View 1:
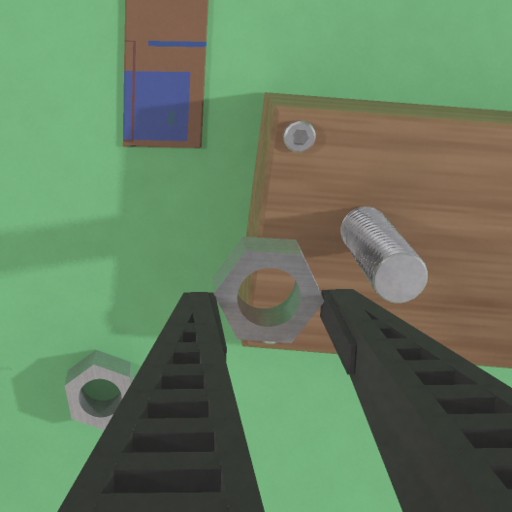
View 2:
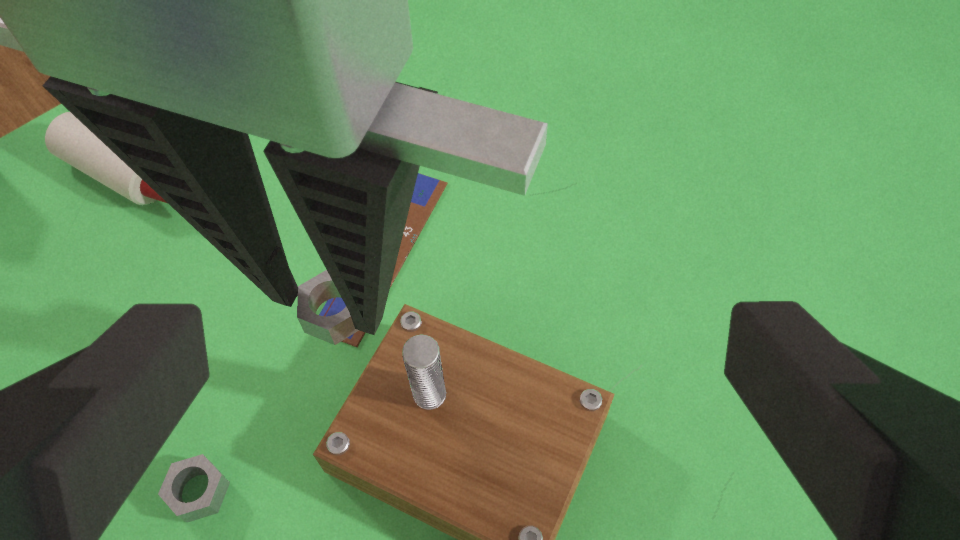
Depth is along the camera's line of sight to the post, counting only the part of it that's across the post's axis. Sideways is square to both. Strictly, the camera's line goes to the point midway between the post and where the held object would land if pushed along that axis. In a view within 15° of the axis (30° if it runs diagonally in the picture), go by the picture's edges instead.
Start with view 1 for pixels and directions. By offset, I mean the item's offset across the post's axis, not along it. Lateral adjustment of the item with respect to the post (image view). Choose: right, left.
Right
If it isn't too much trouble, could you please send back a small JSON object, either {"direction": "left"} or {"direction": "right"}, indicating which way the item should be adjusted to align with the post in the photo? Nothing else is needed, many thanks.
{"direction": "right"}
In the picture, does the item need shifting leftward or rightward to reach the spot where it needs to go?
It needs shifting rightward.
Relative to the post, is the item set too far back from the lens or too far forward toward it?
Too far forward toward the lens, 12.6 mm.
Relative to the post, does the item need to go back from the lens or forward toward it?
Back from the lens, 12.6 mm.
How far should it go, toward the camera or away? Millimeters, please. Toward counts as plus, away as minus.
-12.6 mm
